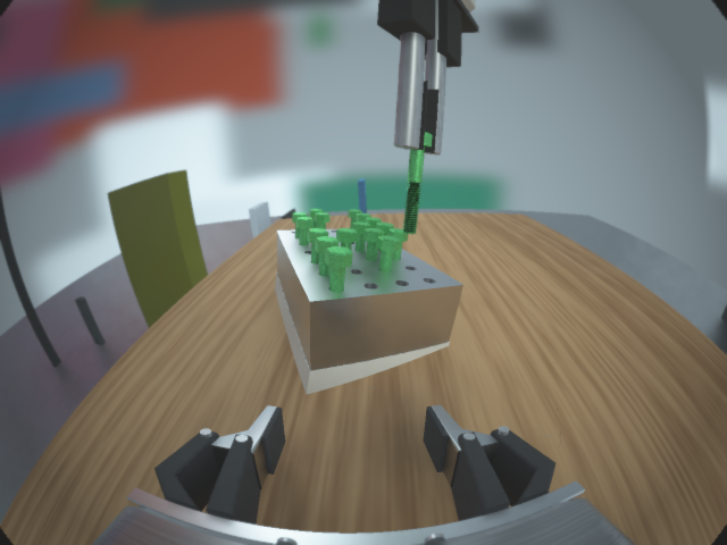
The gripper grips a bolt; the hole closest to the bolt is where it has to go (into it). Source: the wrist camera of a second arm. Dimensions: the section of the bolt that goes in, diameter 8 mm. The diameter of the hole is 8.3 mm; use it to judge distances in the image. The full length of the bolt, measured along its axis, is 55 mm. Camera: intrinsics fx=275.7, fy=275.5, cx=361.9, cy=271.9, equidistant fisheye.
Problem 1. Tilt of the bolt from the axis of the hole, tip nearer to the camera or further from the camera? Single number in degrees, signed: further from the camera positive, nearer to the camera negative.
+2
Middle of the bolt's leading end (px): [409, 232]
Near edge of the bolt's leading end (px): [409, 234]
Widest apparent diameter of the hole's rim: 14 px
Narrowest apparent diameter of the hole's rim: 5 px
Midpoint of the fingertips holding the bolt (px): [419, 150]
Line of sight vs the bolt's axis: 77°
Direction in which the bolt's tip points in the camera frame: [-0.06, 0.92, 0.38]
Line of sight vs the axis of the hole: 68°
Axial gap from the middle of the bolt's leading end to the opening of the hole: 0.031 m
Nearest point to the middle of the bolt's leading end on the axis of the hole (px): [409, 232]
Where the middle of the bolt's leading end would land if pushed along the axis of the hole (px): [402, 283]
